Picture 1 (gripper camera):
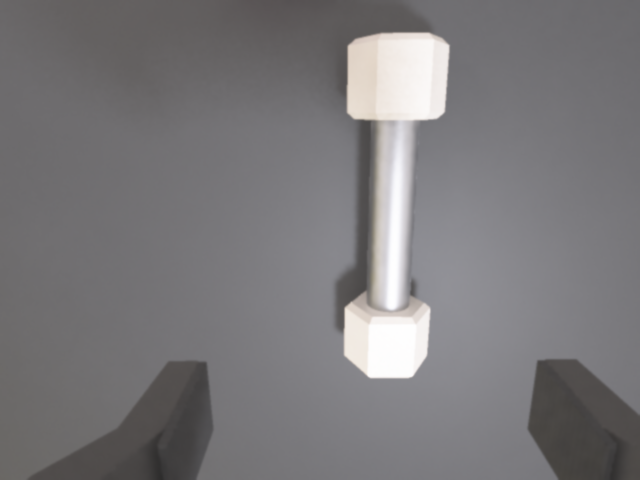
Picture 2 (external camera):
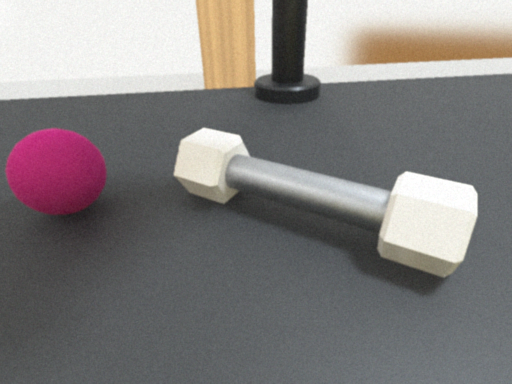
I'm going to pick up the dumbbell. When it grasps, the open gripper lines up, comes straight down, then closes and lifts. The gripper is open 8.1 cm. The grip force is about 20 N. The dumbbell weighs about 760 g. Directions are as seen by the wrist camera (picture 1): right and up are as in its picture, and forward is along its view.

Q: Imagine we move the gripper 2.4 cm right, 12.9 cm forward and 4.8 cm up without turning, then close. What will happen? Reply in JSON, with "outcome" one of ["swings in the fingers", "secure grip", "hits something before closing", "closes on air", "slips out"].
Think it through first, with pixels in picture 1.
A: Open fingertips: (312, 225) and (463, 223)
Their height above the table: 1.7 cm
Way in: clear.
The fingers overlap it by 1.6 cm from their tips.
Width at the pads: 2.3 cm
Once gripped, the pads press on it head-on.
Weight: about 760 g
Center of mass: (391, 216), 0.5 cm horizontally from the middle of where it's gripped
The pads can hold that.
Answer: {"outcome": "secure grip"}

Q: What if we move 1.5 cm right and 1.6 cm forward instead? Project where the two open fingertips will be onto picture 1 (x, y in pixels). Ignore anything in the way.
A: (275, 376) and (556, 375)

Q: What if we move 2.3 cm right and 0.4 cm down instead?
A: (302, 412) and (624, 411)
